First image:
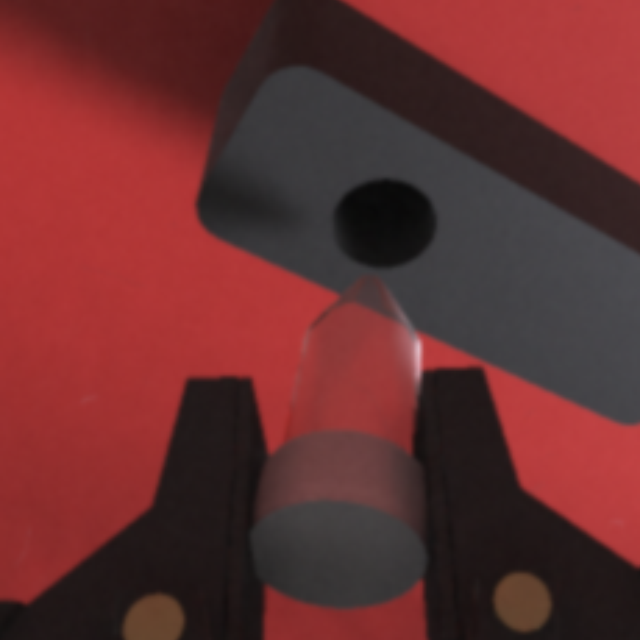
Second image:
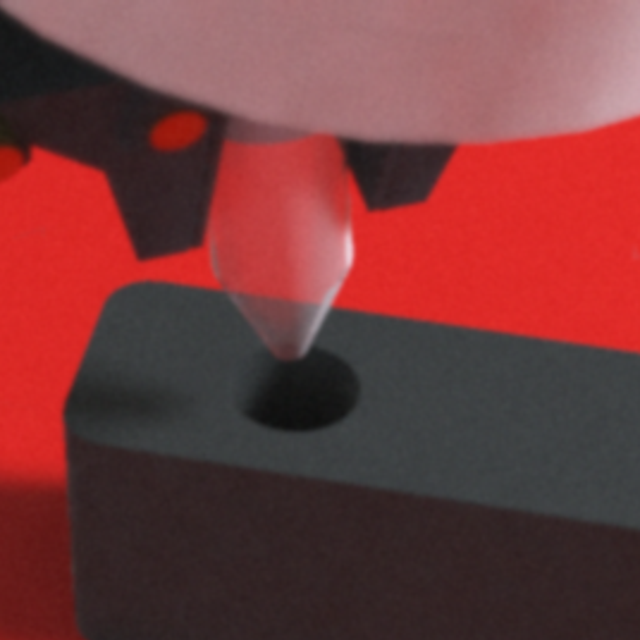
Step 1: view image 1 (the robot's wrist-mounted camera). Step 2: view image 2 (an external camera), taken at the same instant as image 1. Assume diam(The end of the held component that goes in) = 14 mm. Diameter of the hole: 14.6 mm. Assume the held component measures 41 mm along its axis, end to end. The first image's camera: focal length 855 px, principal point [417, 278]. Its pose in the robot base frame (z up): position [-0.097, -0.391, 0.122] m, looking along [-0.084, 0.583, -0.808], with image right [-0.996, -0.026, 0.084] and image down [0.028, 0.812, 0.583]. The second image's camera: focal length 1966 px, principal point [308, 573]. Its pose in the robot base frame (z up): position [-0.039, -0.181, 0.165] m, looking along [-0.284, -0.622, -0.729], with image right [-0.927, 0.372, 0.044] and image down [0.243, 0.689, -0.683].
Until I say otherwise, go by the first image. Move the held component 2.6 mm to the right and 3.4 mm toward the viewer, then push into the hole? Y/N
No. Tilt the held component's tail end 7 deg to the right, pivoting on its tip. Then make that move, and push it straight in.
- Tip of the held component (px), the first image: [369, 285]
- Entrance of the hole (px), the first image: [384, 225]
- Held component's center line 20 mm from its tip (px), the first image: [356, 394]
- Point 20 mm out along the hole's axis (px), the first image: [393, 315]
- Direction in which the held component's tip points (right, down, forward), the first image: [0.03, -0.60, 0.80]
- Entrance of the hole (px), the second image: [294, 387]
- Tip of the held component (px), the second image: [289, 348]
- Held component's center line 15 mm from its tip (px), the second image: [280, 238]
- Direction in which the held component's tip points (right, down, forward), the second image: [0.05, 0.63, 0.77]
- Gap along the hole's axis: 9.0 mm
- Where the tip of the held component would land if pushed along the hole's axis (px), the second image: [286, 412]
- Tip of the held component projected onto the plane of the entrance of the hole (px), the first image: [367, 247]

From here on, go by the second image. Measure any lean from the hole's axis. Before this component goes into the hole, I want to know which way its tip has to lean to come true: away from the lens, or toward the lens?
Toward the lens
